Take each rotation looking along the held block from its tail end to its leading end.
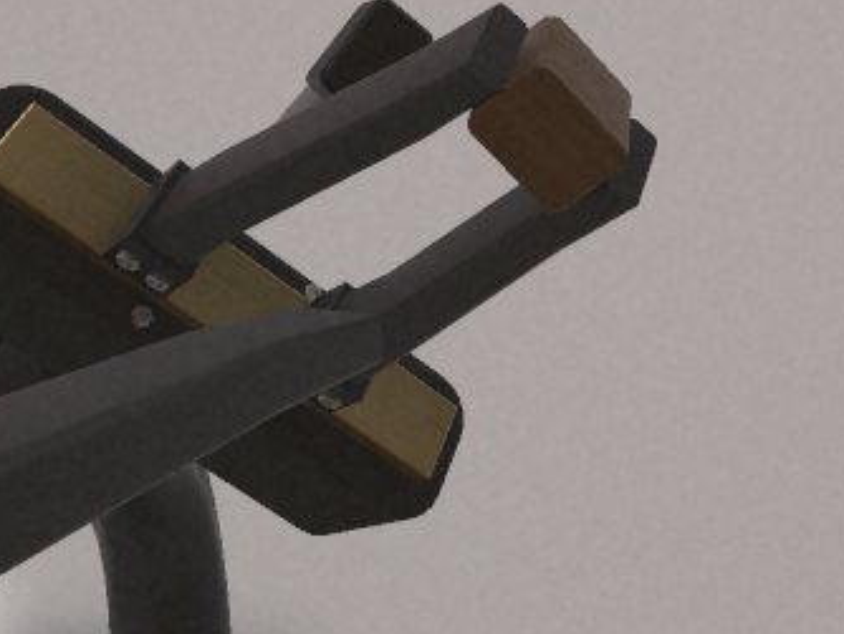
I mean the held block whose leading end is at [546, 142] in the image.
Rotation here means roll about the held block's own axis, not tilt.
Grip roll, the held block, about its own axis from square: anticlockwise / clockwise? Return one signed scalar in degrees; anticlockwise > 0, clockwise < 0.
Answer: 4
